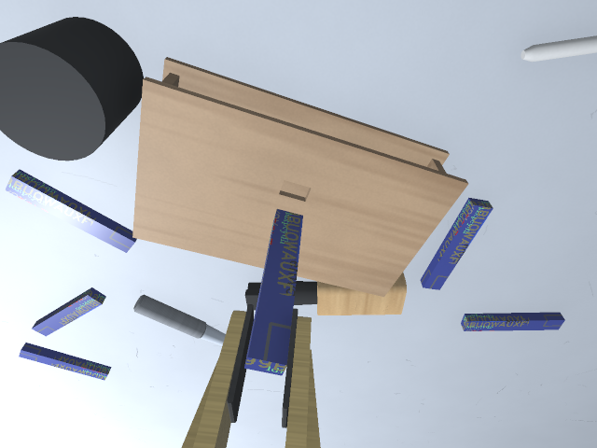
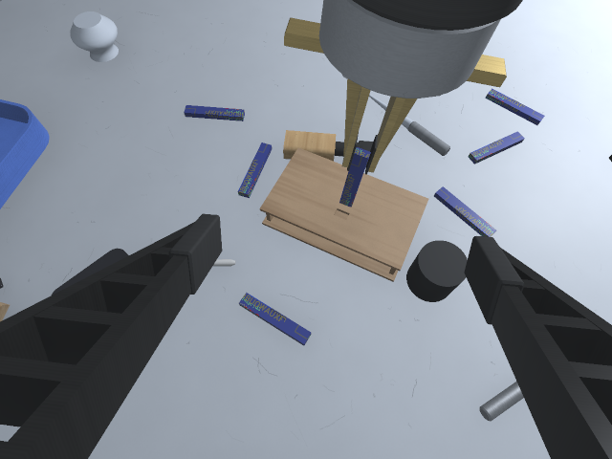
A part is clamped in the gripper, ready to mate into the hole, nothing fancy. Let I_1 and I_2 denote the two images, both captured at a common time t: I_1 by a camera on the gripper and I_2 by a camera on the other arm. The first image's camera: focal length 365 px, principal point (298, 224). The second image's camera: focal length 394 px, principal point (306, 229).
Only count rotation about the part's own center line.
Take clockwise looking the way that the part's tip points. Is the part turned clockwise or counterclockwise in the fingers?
Clockwise
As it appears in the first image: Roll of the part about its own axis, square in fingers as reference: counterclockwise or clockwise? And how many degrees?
Clockwise, 12°
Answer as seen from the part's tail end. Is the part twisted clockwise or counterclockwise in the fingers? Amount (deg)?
Clockwise, 12°
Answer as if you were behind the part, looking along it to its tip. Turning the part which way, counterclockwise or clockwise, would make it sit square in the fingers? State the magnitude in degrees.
Counterclockwise, 12°
